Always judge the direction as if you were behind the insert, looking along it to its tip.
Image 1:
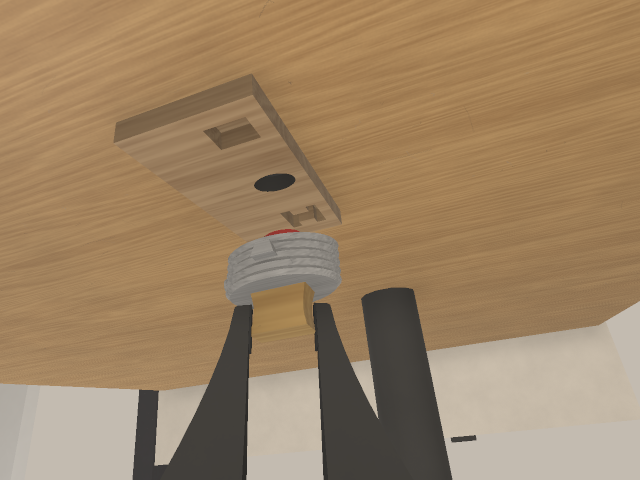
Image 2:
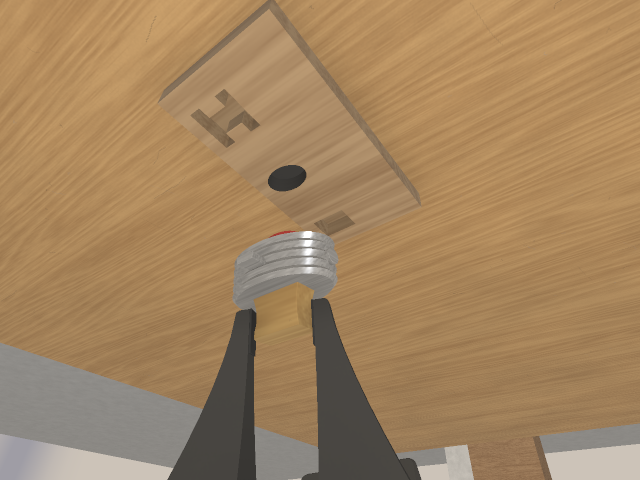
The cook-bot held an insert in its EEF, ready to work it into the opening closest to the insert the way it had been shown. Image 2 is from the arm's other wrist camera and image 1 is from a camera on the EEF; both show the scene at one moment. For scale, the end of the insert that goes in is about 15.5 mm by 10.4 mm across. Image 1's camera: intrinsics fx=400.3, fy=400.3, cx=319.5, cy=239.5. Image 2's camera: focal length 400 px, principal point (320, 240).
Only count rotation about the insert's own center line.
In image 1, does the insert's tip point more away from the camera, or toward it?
Away

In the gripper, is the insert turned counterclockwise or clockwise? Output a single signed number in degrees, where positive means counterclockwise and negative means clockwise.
+24
